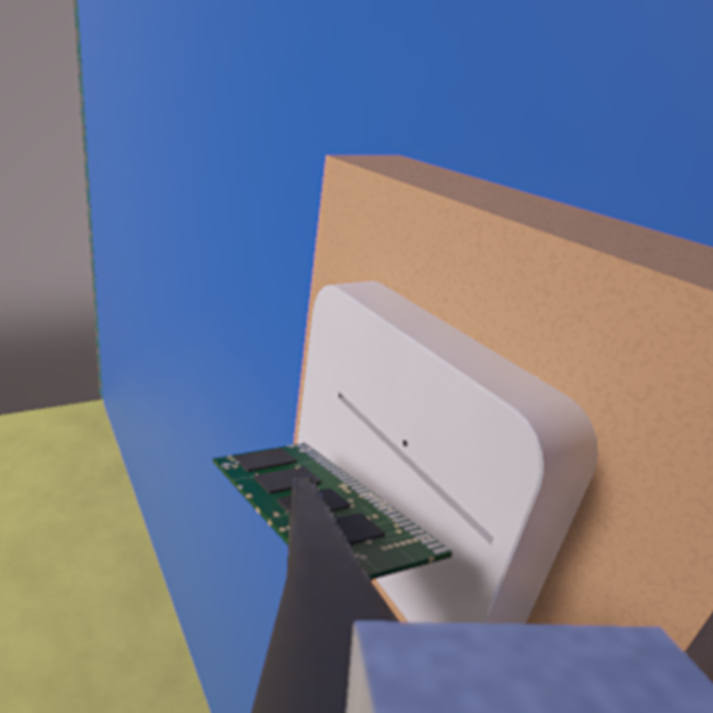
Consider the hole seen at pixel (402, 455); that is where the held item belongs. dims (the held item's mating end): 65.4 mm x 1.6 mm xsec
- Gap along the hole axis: 9.2 mm
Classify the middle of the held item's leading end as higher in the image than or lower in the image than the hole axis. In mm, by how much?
Lower, 6.2 mm
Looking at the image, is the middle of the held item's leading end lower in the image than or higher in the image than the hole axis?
Lower
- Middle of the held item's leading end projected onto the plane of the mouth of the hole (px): (395, 482)
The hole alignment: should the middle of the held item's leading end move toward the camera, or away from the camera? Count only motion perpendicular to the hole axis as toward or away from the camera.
Toward
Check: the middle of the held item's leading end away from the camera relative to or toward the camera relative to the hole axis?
Away
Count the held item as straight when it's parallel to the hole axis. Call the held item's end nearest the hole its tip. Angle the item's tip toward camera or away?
toward
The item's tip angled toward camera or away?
away
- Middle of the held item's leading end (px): (366, 489)
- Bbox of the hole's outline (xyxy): [338, 391, 492, 544]
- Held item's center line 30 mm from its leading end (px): (261, 511)
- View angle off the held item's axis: 58.2°
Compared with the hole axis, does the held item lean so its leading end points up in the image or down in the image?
Down
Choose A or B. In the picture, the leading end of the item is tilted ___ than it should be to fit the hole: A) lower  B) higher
A
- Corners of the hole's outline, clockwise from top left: (339, 391), (492, 536), (489, 544), (338, 398)
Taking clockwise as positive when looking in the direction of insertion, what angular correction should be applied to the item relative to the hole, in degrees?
12.1°
